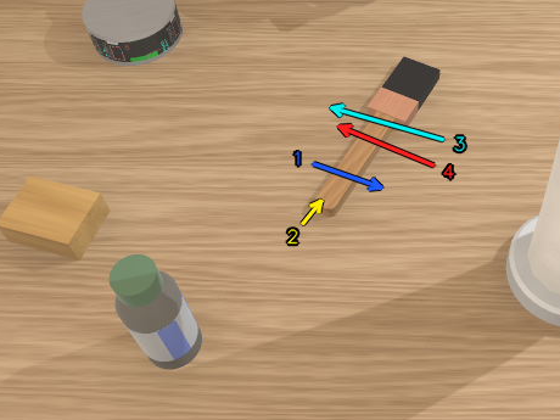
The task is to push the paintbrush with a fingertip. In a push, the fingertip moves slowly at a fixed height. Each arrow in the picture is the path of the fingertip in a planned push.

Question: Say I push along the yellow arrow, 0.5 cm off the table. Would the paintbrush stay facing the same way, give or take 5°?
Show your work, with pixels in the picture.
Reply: The push goes from (303, 223) to (321, 201).
In the picture, it goes mostly up.
The center of mass is at (383, 122).
The push's line passes through the center of mass.
Pushing up, through the center of mass, slides it with almost no turn.
Answer: Yes.
